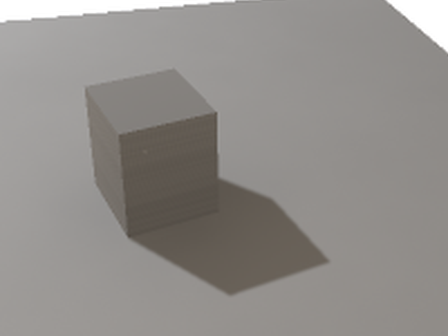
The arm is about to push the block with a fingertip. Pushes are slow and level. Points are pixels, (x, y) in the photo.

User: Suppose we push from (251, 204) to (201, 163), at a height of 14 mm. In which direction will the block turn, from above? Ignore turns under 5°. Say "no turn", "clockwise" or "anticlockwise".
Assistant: anticlockwise
